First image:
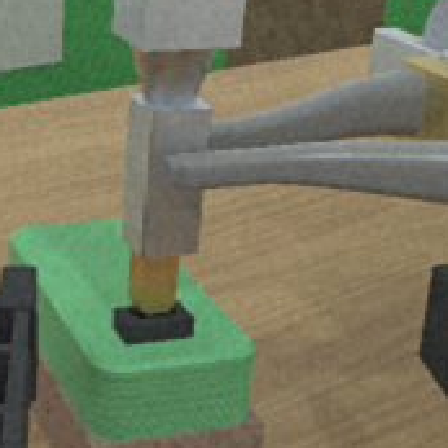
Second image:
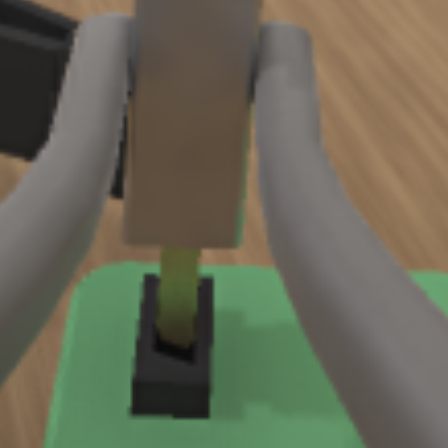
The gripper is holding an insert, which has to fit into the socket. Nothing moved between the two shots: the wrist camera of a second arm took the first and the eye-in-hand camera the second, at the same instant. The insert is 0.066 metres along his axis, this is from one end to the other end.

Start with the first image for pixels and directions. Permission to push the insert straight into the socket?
Yes. It's lined up and straight, so guide it straight in.
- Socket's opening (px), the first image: [154, 311]
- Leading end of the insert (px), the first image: [154, 310]
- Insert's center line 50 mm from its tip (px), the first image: [175, 29]
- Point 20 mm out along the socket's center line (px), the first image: [162, 207]
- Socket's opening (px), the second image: [176, 322]
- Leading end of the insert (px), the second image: [176, 321]
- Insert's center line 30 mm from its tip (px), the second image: [195, 43]
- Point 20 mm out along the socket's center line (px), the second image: [188, 142]
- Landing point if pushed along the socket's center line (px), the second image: [176, 322]
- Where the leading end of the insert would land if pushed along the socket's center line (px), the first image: [154, 311]
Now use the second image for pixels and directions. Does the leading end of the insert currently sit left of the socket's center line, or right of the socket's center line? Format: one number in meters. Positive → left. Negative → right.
0.0000
